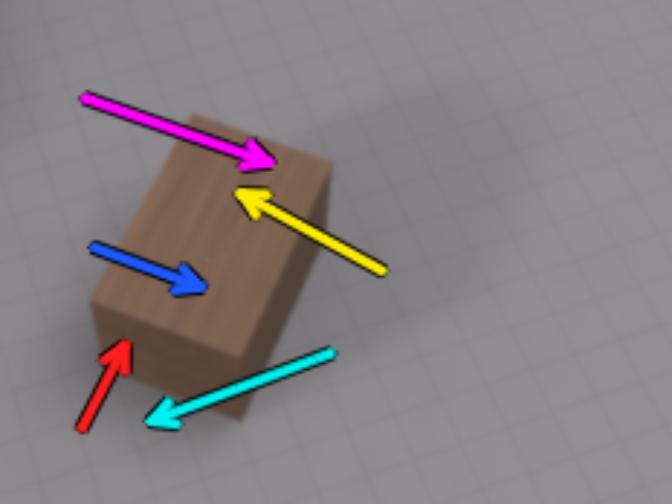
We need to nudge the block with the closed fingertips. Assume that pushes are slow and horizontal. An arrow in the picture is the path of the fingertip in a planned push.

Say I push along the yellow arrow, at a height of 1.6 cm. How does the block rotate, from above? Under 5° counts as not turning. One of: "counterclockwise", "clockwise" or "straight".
counterclockwise
